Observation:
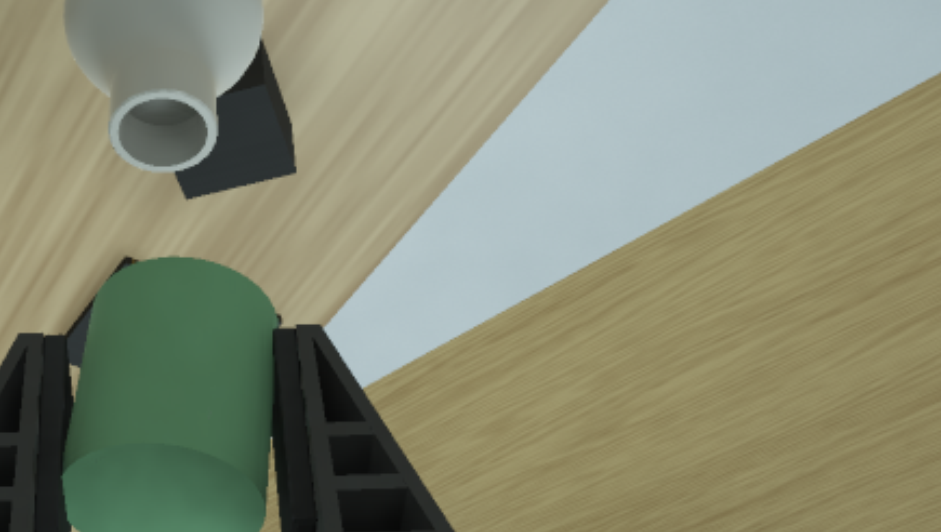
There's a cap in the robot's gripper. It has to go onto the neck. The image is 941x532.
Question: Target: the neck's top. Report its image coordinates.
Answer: (162, 133)
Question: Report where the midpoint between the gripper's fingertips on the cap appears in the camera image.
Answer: (170, 368)
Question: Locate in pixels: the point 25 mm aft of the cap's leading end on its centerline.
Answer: (161, 502)
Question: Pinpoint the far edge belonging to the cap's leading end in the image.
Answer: (184, 378)
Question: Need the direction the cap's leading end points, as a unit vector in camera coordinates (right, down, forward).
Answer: [0.10, -0.72, 0.69]
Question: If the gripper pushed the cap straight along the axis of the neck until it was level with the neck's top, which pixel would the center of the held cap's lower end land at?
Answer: (182, 108)
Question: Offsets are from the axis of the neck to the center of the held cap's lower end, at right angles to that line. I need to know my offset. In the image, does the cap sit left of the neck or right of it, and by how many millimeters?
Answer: Right of it, 2.7 mm
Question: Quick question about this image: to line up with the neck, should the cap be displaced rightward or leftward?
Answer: It should be displaced leftward.
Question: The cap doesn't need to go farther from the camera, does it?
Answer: Yes, it does.
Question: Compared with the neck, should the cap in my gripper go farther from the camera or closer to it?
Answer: It should go farther from the camera.
